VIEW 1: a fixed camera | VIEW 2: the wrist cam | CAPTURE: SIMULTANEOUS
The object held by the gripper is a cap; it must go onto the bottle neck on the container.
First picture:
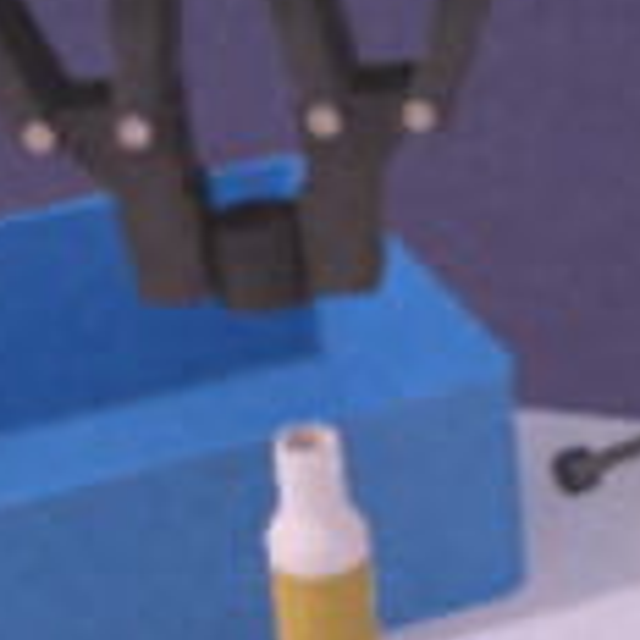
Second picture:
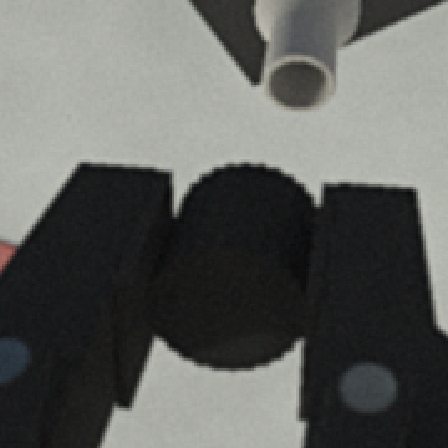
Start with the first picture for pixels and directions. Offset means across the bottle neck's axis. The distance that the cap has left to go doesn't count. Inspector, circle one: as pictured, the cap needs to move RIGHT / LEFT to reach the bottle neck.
Right
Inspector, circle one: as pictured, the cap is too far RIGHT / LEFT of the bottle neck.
Left
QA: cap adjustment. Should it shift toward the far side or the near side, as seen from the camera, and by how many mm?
Near side, 1.3 mm
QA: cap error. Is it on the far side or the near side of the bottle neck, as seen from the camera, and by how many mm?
Far side, 1.3 mm
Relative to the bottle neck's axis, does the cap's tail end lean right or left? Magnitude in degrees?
left, 2 degrees
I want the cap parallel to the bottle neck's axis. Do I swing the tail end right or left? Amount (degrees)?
right, 2 degrees
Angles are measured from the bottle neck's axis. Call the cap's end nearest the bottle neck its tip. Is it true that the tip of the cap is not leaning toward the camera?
No
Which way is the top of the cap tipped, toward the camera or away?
away
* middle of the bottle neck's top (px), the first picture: (307, 440)
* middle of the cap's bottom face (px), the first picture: (269, 295)
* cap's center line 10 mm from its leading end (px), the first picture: (260, 238)
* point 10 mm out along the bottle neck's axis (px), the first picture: (301, 387)
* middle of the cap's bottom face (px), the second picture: (250, 221)
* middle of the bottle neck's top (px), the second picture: (298, 85)
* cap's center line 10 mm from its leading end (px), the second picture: (234, 283)
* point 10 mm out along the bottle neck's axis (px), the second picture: (293, 131)
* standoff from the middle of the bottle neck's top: 26.9 mm
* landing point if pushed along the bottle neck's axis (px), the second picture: (273, 79)
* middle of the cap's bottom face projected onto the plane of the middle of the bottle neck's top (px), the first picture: (285, 438)
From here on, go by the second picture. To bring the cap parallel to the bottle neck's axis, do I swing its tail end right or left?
right
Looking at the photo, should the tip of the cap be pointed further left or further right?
It should be pointed further left.
